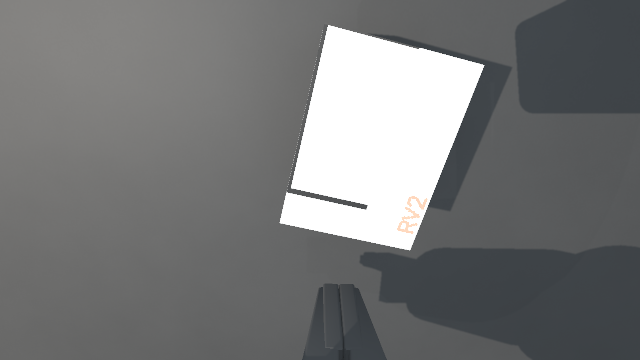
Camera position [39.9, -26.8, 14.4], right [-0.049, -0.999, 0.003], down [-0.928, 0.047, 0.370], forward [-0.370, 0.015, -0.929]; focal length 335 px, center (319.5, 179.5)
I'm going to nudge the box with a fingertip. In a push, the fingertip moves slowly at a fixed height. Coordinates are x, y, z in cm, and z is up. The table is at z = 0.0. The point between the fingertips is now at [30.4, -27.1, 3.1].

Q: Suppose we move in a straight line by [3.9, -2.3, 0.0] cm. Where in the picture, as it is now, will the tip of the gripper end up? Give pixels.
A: [395, 203]

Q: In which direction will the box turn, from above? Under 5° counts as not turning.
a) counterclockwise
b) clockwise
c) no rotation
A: a
